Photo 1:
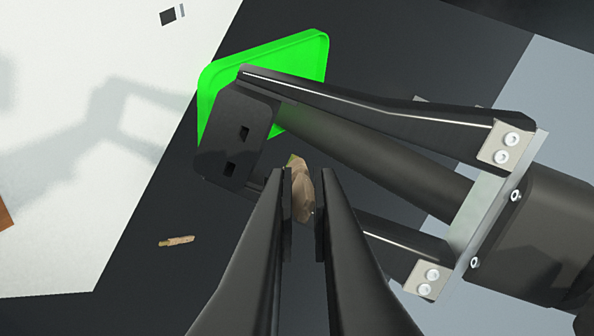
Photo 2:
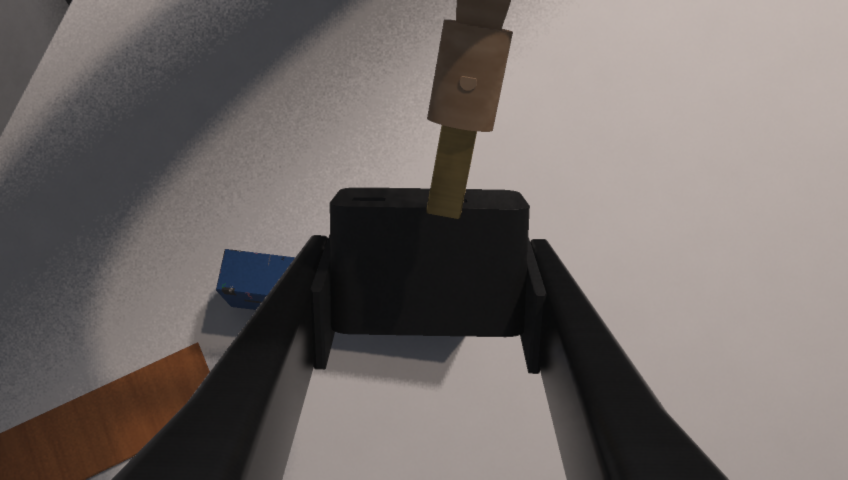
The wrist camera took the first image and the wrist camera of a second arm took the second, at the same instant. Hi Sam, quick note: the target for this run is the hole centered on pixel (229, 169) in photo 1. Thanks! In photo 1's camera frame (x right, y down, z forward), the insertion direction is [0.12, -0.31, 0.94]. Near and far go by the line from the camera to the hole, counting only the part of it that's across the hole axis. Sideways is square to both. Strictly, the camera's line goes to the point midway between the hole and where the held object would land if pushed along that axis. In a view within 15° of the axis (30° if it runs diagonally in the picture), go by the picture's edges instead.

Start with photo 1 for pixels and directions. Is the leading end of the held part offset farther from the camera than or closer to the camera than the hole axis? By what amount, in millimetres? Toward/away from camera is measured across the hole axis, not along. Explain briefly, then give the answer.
Photo 1: tip at (292, 161), hole at (229, 169)
Photo 2: tip at (443, 213), hole at (369, 199)
Let g be the gap along the axis, d the offset away from photo 1's camera, and s the offset to the right in photo 1
s ≈ 19.0 mm
In photo 1 it looks -15.9 mm out along the axis: 0.4 g + 0.91 d - 0.11 s = -15.9
In photo 2 it looks -2.2 mm out along the axis: 0.99 g + 0.04 d - 0.17 s = -2.2
Solving: g = 1.7 mm, d = -15.9 mm
Answer: 15.9 mm closer
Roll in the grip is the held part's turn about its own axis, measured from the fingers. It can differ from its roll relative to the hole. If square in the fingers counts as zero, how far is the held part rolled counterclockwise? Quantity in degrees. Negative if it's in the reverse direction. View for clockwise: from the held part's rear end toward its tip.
-25
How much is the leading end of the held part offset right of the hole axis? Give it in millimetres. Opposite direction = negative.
19.0
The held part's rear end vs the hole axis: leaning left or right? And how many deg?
7 degrees right
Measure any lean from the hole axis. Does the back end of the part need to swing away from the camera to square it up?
Yes
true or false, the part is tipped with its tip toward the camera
false
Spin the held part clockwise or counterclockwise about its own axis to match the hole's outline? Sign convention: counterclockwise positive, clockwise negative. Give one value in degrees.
3
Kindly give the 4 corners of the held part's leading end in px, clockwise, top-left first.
(291, 153), (299, 156), (293, 169), (285, 166)
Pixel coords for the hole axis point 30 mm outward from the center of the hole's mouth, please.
(206, 199)
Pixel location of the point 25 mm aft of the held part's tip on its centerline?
(297, 179)
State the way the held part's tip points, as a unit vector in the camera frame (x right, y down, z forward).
[-0.07, -0.23, 0.97]
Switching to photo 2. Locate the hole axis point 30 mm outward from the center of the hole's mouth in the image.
(368, 31)
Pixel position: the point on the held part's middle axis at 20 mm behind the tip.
(467, 86)
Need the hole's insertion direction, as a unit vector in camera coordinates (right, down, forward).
[-0.01, 0.98, 0.21]
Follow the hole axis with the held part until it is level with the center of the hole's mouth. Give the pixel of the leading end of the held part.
(443, 223)
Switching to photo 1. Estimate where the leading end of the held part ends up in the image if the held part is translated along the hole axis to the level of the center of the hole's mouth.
(293, 160)
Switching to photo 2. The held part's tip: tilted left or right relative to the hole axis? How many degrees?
8 degrees left
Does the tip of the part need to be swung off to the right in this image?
Yes.
